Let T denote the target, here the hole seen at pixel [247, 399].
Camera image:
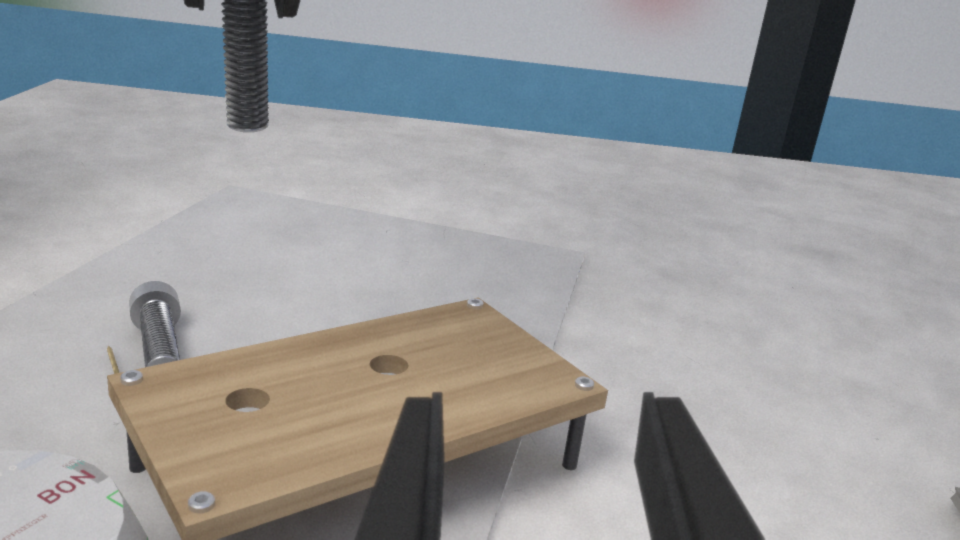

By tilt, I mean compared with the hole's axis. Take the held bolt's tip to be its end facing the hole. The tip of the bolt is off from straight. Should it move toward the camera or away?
toward
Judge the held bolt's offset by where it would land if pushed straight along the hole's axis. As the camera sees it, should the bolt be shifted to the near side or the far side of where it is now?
the near side
